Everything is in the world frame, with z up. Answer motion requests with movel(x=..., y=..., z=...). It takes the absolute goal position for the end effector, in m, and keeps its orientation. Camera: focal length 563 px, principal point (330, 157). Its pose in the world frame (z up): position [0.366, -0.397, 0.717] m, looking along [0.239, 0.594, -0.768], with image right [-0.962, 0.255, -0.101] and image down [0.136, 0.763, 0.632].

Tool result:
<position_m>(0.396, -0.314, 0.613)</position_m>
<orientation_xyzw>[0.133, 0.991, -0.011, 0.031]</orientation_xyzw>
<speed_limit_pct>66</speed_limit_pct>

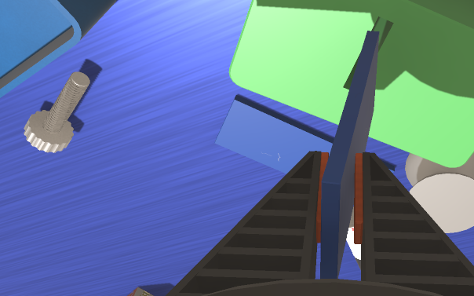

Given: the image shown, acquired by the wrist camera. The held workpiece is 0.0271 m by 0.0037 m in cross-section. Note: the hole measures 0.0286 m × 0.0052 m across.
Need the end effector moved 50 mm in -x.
movel(x=0.346, y=-0.314, z=0.613)
